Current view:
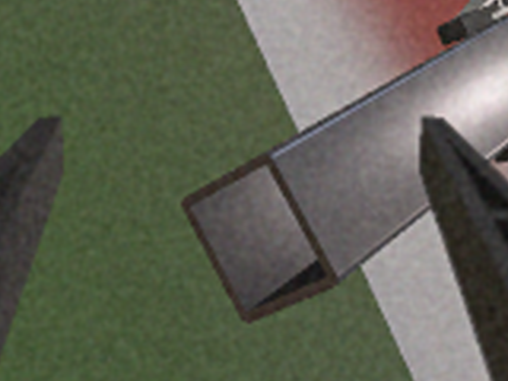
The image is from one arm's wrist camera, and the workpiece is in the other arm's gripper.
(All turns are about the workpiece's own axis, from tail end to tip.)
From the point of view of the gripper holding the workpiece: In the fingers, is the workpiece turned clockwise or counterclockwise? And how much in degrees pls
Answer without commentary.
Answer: Clockwise, 8 degrees

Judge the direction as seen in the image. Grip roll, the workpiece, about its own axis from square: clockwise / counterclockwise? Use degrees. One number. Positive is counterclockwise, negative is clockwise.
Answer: +8

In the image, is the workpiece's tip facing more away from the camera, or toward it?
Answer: Toward

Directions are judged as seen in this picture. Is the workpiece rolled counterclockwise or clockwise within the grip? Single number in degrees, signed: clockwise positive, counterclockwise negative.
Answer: -8

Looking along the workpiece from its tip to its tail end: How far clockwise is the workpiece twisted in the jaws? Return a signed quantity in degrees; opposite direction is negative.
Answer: -8
